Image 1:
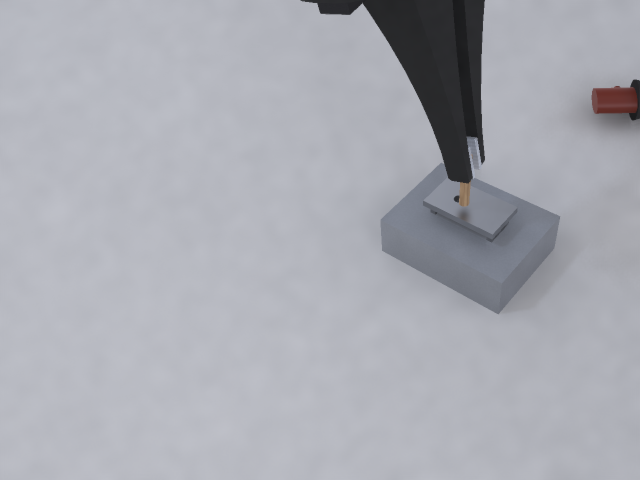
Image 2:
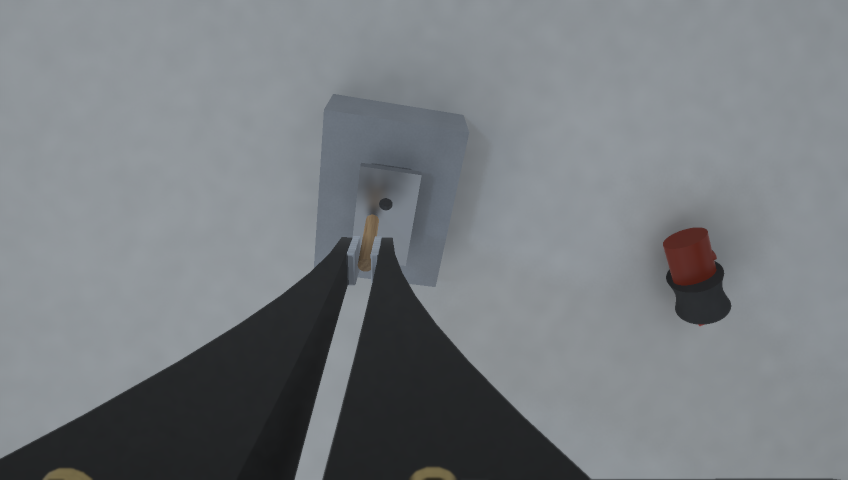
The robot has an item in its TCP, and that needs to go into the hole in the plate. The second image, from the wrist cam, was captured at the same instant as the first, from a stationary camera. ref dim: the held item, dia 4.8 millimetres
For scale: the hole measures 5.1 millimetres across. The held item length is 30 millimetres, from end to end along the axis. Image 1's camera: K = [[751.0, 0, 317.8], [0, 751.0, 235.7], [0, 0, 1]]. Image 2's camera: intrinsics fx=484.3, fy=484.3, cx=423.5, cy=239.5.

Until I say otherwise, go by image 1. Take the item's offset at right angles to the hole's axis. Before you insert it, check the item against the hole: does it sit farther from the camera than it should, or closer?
Closer

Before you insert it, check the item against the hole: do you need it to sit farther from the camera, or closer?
Farther

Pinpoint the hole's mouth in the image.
(458, 199)

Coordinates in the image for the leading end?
(464, 203)

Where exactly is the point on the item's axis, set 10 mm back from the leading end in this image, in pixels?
(465, 187)

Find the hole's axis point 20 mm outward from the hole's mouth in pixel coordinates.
(460, 168)

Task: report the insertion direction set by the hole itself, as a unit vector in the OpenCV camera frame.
[0.10, 0.69, 0.72]

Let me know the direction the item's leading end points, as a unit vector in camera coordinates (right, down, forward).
[0.10, 0.68, 0.73]

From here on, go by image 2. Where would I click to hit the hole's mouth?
(385, 204)

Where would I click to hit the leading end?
(372, 220)

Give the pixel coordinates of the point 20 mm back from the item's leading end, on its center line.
(367, 248)

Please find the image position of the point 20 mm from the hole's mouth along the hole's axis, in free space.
(383, 230)

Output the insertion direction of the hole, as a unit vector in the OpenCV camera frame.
[-0.02, -0.50, 0.87]

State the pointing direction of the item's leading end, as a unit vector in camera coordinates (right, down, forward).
[-0.02, -0.51, 0.86]

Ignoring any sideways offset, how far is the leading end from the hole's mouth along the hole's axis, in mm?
3.6 mm

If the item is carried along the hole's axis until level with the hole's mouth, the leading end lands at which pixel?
(373, 215)

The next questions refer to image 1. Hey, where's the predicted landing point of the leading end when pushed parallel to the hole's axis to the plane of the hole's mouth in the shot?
(463, 208)

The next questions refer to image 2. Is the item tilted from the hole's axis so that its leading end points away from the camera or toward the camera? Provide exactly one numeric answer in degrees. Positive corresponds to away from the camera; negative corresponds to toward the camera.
-1
